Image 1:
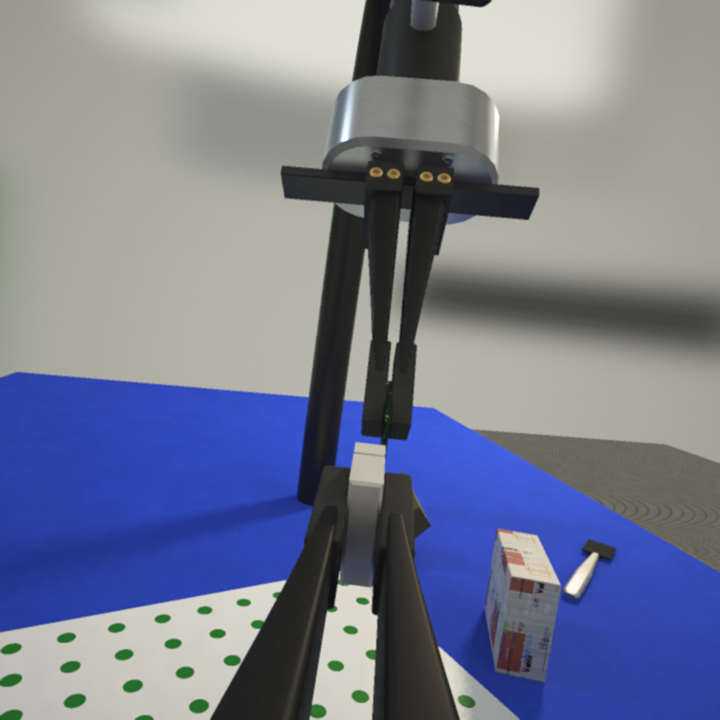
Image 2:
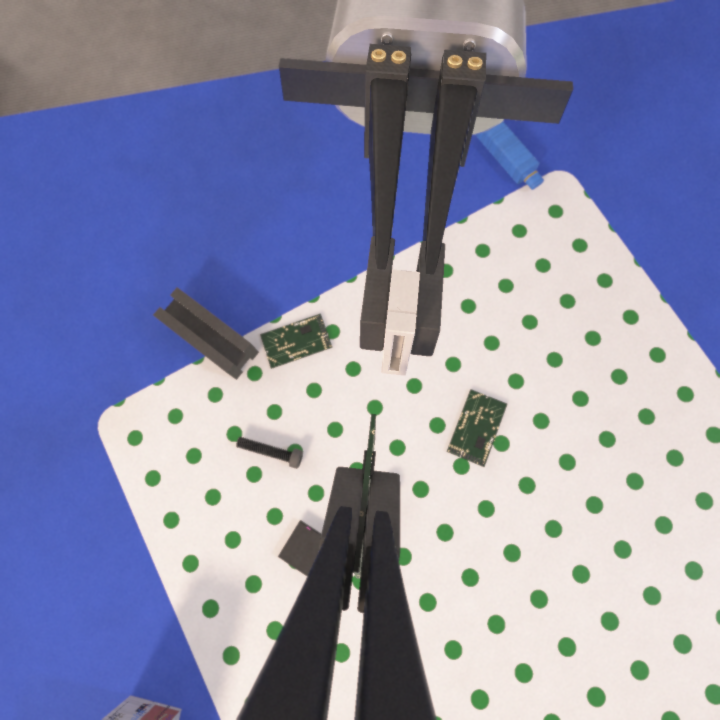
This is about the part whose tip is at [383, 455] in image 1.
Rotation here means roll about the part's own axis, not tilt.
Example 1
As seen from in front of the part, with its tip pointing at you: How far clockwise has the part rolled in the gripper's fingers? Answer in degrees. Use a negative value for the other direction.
2
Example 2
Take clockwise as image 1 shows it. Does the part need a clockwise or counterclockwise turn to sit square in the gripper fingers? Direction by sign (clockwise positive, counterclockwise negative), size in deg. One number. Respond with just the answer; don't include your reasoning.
-2
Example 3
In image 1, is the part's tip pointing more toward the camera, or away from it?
Toward
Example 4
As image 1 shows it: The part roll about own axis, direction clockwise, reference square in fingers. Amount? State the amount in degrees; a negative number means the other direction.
2
